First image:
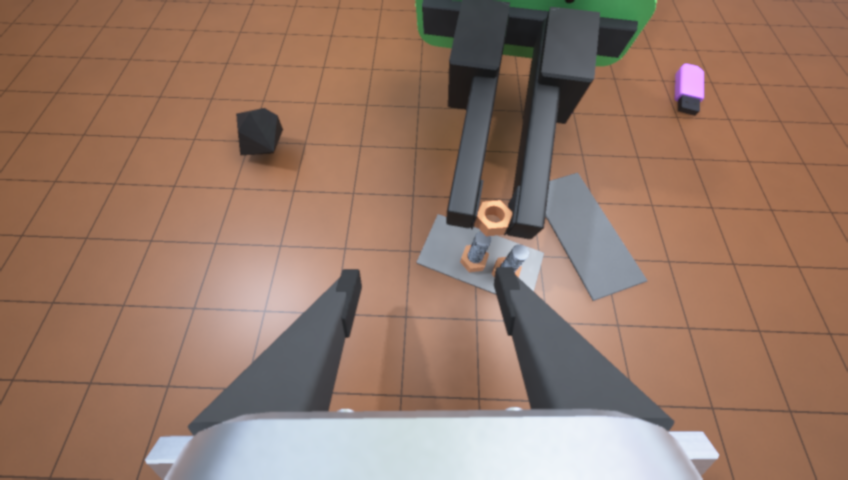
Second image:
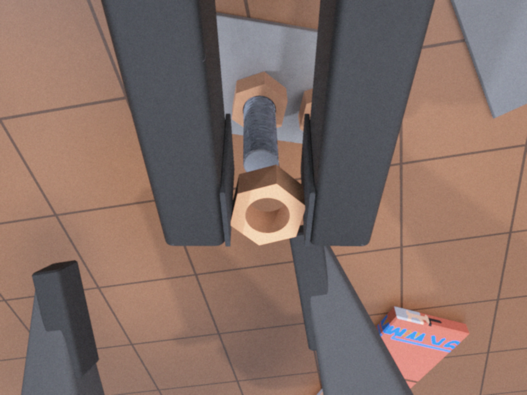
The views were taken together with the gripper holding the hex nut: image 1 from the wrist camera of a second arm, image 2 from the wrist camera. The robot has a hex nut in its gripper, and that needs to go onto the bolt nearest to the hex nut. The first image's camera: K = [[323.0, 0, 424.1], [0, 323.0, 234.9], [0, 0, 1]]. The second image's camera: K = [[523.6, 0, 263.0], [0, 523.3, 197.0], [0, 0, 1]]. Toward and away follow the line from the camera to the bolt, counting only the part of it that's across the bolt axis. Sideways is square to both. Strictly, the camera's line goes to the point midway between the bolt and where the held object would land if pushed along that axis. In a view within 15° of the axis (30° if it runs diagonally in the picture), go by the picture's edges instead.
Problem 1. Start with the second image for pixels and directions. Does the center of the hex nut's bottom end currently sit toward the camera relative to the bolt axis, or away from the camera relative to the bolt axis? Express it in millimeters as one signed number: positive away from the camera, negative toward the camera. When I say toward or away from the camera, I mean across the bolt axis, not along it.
-1.8

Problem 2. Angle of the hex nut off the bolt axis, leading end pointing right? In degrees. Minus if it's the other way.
1.5

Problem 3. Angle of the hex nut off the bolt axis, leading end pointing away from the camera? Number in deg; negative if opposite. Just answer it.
4.7

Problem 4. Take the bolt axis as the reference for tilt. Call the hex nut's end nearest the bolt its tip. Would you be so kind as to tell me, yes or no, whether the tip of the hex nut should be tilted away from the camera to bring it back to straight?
No

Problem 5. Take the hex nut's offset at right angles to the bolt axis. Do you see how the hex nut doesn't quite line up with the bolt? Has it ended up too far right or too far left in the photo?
It's ended up too far right.

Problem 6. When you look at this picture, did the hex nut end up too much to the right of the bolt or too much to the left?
right
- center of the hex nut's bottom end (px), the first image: [491, 222]
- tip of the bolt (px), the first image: [483, 238]
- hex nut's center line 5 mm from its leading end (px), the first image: [493, 216]
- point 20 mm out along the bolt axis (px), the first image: [492, 217]
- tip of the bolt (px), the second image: [261, 164]
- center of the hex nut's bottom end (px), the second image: [267, 194]
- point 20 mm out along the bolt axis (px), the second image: [262, 228]
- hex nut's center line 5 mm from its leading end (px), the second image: [267, 210]
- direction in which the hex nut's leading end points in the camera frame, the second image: [0.01, -0.59, 0.81]
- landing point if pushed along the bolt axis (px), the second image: [266, 157]
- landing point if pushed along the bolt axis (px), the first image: [486, 235]
